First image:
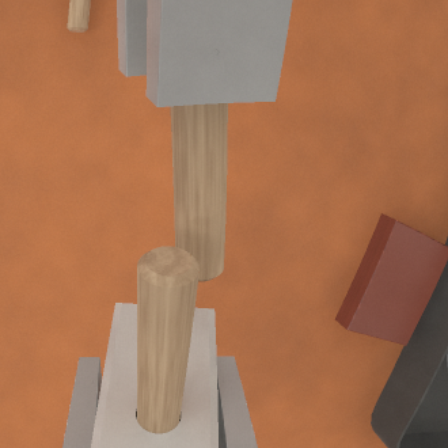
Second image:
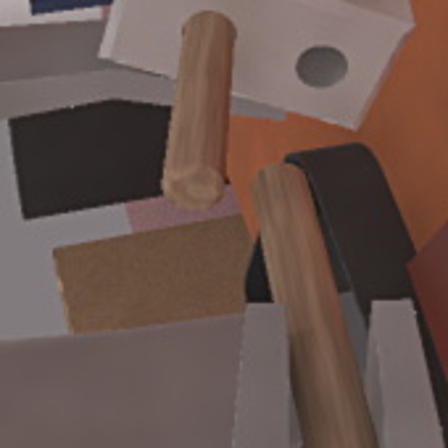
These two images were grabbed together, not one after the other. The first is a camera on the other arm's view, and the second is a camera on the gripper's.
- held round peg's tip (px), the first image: [199, 271]
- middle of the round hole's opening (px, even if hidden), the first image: [163, 337]
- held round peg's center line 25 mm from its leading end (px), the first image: [199, 120]
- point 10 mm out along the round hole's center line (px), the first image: [166, 303]
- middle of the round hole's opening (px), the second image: [321, 67]
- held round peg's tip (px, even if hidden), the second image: [277, 180]
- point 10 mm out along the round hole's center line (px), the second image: [324, 105]
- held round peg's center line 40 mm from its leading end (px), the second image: [334, 417]
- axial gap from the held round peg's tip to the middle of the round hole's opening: 0.0231 m
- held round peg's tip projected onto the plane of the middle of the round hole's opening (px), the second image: [277, 82]
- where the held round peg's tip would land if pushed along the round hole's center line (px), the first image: [188, 360]
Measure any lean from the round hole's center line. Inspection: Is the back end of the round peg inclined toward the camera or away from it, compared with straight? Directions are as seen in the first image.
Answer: The back end is inclined 7° away from the camera.
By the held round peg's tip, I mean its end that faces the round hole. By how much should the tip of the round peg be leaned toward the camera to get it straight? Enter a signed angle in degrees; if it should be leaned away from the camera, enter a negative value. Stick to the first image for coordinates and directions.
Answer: -7°
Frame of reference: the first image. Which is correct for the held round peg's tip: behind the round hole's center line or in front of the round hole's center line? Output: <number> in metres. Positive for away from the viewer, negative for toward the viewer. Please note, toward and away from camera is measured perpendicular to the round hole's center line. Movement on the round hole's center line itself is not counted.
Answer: -0.0054
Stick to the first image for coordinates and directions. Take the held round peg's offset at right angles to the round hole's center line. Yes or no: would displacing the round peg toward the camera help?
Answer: No
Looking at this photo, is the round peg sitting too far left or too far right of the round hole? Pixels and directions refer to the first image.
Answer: It's sitting too far right.
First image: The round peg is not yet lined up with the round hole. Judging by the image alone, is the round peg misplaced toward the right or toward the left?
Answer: Toward the right
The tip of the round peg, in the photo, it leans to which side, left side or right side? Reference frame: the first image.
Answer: right
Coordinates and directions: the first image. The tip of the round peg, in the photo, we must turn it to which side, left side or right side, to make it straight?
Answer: left
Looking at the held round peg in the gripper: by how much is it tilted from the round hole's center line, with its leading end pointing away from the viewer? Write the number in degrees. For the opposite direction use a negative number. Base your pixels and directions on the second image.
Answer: 1
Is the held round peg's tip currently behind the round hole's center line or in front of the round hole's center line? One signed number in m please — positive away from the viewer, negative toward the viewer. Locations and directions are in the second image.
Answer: 0.0026
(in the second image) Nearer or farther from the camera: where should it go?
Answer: nearer
